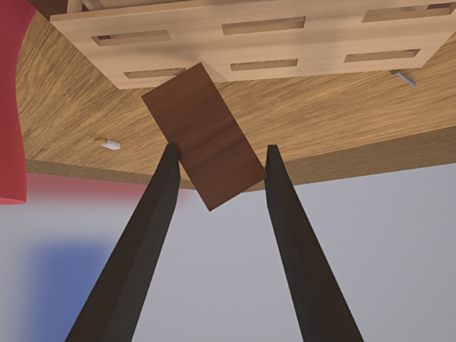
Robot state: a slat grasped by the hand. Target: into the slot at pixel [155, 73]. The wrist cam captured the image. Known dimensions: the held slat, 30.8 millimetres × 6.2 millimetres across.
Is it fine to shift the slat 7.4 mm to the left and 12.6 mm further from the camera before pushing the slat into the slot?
No. Swing the slat's back end 32° to the left and 4° nearer to the camera, pivoting on its leading end. Roll it 7° anticlockwise, as seen from its back end. Then make that move, and guide it straight in.

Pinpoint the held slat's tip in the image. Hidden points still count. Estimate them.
[171, 81]

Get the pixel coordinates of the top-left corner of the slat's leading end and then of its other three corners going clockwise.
[140, 96], [200, 61], [201, 66], [143, 99]

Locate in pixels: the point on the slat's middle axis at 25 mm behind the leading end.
[200, 128]

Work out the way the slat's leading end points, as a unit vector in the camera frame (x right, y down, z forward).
[-0.51, -0.86, 0.00]

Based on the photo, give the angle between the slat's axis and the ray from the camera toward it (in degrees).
71°

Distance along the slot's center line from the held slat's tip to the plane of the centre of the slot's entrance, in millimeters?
9.8 mm

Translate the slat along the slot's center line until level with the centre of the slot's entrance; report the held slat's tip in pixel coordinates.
[172, 61]

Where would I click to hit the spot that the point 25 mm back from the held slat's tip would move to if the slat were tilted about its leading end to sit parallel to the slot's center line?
[170, 133]
